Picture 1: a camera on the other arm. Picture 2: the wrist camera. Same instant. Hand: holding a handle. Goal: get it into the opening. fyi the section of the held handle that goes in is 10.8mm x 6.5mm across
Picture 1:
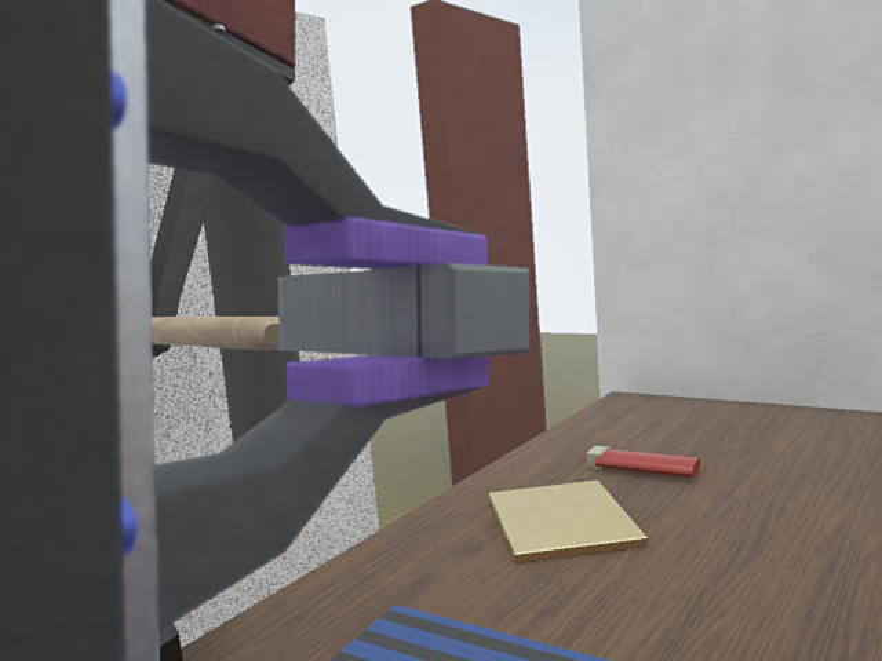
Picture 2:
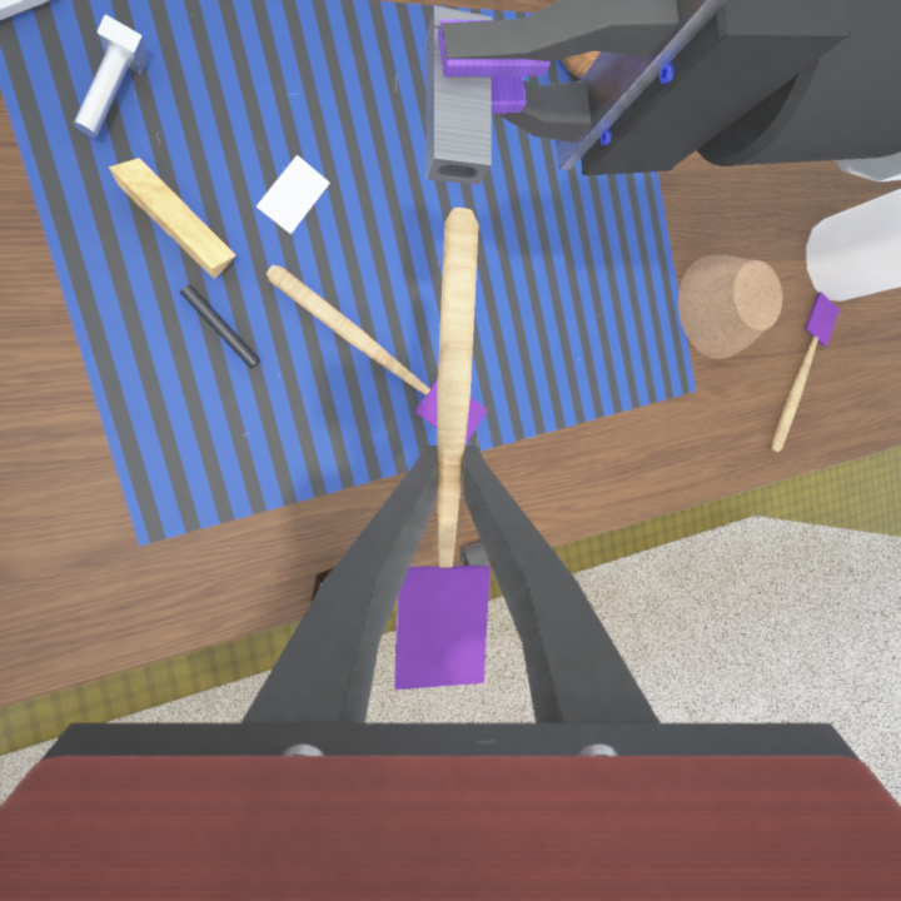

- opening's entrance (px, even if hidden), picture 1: [319, 313]
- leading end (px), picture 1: [279, 333]
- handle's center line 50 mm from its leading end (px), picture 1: [176, 330]
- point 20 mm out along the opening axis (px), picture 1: [262, 313]
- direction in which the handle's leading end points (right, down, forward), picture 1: [0.66, 0.01, -0.75]
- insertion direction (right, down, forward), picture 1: [0.70, 0.01, -0.72]
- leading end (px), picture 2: [462, 211]
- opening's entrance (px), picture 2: [457, 172]
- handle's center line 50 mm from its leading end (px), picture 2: [454, 369]
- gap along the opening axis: 10 mm
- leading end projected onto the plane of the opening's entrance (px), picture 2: [462, 179]
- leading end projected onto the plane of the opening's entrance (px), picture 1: [308, 334]
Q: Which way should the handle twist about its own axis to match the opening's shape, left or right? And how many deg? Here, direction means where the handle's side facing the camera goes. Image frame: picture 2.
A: 0°
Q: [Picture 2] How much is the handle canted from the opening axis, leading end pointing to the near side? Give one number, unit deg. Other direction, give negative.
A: -1
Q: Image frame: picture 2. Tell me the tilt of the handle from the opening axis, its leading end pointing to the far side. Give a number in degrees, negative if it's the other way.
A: 1
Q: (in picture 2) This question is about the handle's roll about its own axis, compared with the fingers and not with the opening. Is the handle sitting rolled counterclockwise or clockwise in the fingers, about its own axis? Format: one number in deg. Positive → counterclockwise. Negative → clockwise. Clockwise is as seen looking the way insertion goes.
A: -13
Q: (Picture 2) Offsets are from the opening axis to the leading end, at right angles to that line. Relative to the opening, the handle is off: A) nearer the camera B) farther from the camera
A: B
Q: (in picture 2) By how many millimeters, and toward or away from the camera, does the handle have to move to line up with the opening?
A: 4 mm toward the camera.
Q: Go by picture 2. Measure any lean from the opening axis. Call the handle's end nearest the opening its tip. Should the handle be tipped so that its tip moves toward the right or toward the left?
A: Its tip should move toward the left.
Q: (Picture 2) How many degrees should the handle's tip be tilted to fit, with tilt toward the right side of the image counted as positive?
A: -3°
